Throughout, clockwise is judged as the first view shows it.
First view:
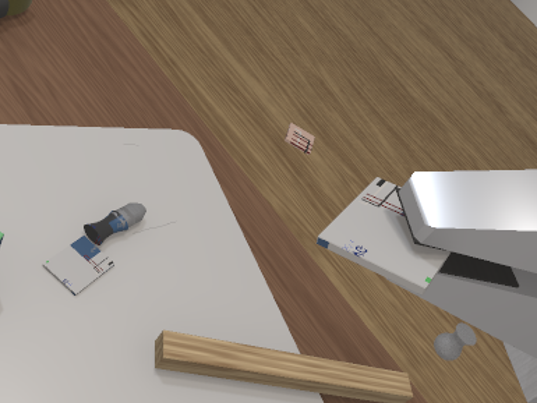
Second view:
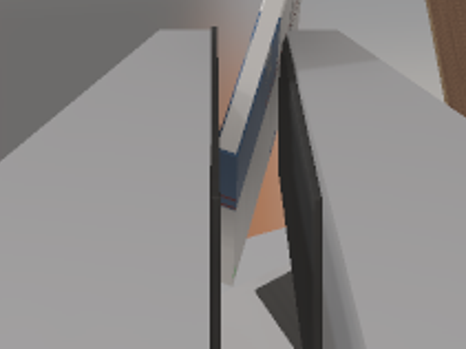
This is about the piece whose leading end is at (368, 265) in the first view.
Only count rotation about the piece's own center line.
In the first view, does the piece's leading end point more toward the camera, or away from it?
Toward
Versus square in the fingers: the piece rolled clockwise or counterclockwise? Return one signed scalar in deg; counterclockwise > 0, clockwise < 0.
18
